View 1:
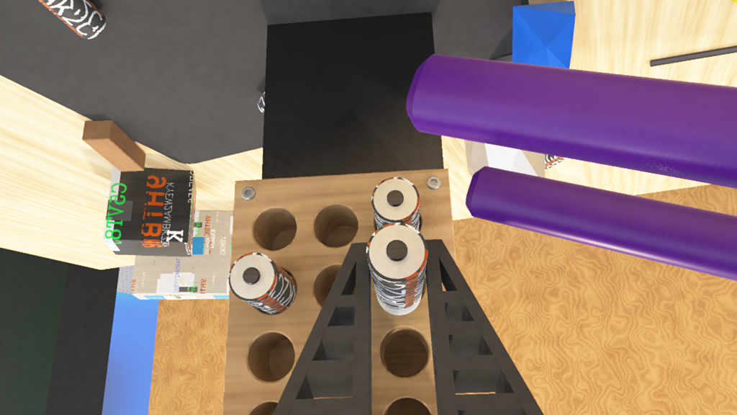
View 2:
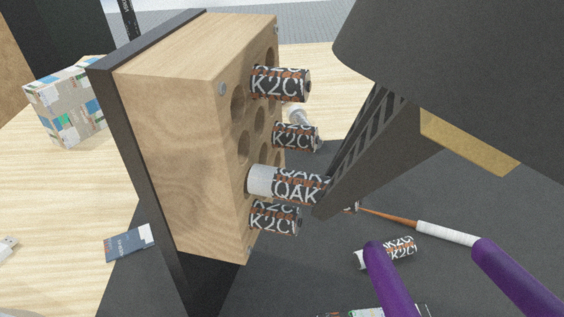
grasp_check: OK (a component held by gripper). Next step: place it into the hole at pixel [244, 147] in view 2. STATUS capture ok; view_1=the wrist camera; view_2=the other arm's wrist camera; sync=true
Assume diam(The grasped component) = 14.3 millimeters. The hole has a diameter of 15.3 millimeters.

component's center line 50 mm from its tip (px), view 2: [359, 198]
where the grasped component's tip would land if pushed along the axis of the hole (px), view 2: [249, 177]
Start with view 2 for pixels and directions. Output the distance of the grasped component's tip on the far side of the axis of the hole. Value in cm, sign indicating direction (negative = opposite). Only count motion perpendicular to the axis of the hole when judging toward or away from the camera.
1.2
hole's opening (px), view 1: [404, 351]
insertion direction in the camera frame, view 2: [-0.96, -0.13, 0.25]
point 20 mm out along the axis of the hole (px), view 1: [402, 347]
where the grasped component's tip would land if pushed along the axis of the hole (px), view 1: [399, 293]
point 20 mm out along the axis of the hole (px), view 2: [288, 153]
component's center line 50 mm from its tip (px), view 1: [396, 251]
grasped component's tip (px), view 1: [399, 292]
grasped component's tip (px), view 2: [252, 178]
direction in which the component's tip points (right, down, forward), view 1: [0.06, 0.34, 0.94]
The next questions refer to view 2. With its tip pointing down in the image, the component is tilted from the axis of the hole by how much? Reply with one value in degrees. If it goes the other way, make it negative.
-2
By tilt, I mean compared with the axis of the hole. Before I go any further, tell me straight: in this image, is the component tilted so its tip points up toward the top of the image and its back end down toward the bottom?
Yes
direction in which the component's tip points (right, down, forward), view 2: [-0.96, -0.17, 0.24]
